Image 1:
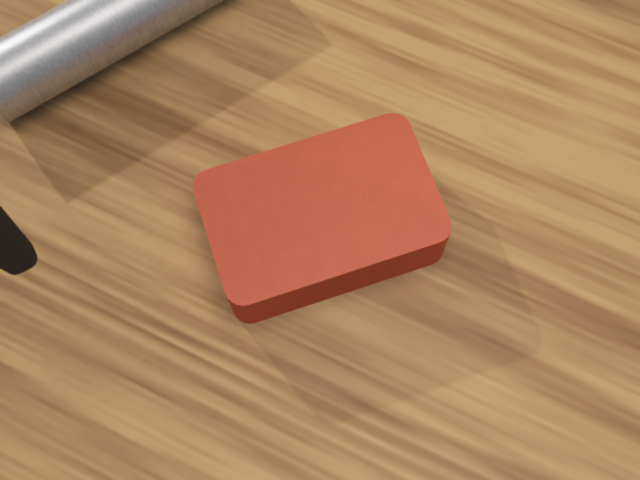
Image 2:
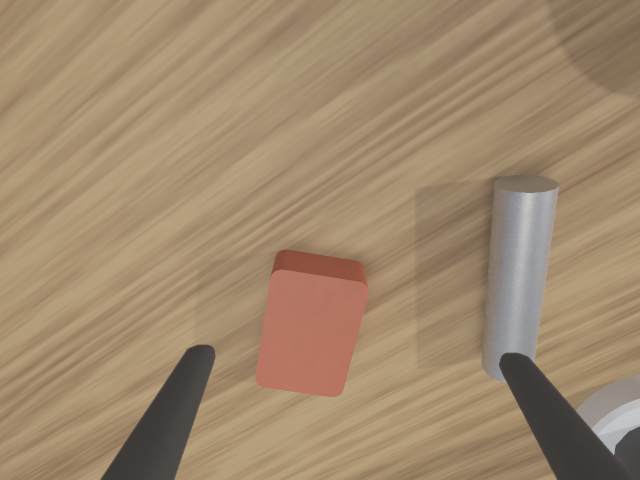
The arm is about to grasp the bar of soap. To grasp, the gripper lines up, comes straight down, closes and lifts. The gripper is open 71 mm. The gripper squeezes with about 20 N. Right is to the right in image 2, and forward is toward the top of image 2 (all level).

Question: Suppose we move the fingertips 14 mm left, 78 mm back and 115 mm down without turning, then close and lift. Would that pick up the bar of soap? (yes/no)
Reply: yes
